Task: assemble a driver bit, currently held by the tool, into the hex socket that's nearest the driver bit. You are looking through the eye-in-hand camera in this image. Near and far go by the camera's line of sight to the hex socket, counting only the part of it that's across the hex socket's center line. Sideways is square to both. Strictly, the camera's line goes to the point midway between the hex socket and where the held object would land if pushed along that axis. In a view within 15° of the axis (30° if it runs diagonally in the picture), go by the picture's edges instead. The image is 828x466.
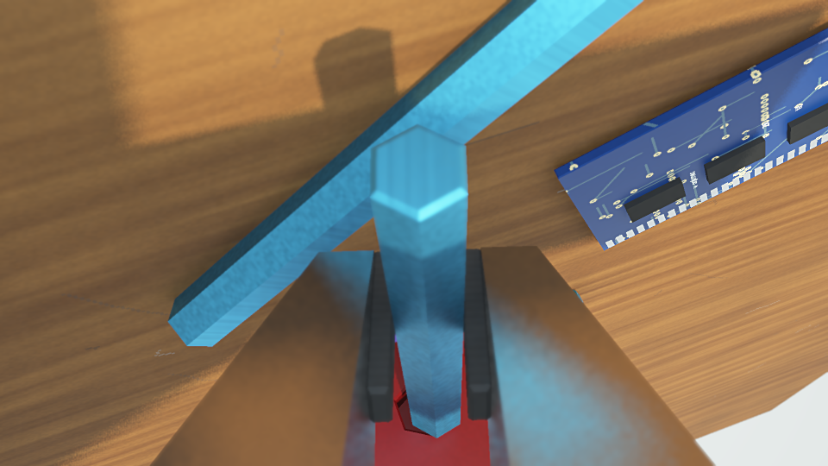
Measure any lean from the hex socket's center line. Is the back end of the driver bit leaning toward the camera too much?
Yes

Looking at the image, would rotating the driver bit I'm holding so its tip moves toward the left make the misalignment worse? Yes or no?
No

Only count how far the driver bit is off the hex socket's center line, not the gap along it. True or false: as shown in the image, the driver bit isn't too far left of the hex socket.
True

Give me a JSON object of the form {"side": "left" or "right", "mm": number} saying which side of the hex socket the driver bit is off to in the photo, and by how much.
{"side": "right", "mm": 1.9}

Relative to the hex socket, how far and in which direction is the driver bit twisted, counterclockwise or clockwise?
It's twisted 19° clockwise.

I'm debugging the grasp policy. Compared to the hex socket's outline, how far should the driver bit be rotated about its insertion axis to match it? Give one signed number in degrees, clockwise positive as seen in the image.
-19°

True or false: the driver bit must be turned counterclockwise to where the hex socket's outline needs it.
True
